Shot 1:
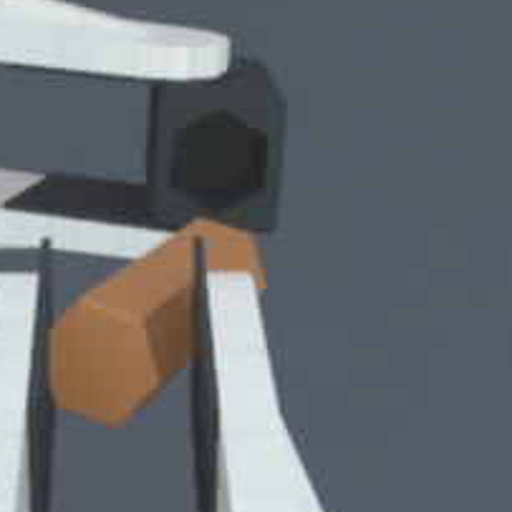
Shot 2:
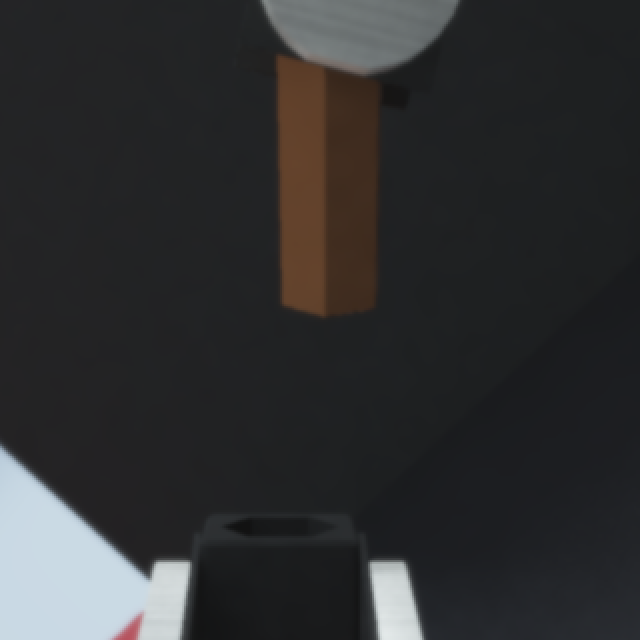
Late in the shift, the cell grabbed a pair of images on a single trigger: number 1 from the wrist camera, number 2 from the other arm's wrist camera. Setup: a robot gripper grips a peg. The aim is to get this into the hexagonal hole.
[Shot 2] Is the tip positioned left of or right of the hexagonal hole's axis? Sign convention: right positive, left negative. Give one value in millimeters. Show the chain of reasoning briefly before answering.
Tip at (330, 297), hexagonal hole at (279, 526)
Gap along the axis ≈ 21.6 mm
Pushed straight in, it lands at (330, 529)
Its miss has a component of 50.1 px right
Scale that way ≈ 10.67 px/mm
Offset = 50.1 / 10.67 = 4.7 mm
Final answer: +4.7
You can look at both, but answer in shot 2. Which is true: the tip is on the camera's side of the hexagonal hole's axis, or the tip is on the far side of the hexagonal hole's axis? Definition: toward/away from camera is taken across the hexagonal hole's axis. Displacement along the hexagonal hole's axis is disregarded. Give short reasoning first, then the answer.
Shot 2: tip at (330, 297), hexagonal hole at (279, 526)
Shot 1: tip at (214, 269), hexagonal hole at (218, 162)
Let g be the gap along the axis, d the offset away from shot 2's camera, and s the offset to the right in shot 2
s ≈ 4.7 mm
In shot 2 it looks 20.8 mm out along the axis: 0.98 g + 0.2 d = 20.8
In shot 1 it looks -3.1 mm across the axis (right is positive): 0.92 d - 0.38 s = -3.1
Solving: g = 21.5 mm, d = -1.4 mm
Final answer: Camera's side
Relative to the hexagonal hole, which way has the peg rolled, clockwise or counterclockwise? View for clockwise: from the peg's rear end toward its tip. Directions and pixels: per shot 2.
Counterclockwise
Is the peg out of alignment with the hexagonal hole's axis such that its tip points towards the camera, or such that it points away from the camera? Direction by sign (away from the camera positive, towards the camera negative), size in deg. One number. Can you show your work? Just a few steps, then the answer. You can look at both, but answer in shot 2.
If it were straight, the peg would be seen about 89° from end-on
It's seen about 68° from end-on
Its rear end leans 89 - 68 = 21° towards the camera, so its tip points away from the camera
Final answer: +21
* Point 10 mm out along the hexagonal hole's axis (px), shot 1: (226, 186)
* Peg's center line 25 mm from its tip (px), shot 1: (112, 351)
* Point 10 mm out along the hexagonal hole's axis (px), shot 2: (279, 421)
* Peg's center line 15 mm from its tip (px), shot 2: (330, 136)
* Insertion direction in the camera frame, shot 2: [0.00, 1.00, 0.09]
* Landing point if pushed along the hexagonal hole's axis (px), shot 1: (200, 206)
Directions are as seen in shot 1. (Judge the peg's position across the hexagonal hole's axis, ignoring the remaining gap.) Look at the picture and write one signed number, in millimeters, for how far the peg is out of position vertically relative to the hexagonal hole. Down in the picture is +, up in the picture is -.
+4.6 mm
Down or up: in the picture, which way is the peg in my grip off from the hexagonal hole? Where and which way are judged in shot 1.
down
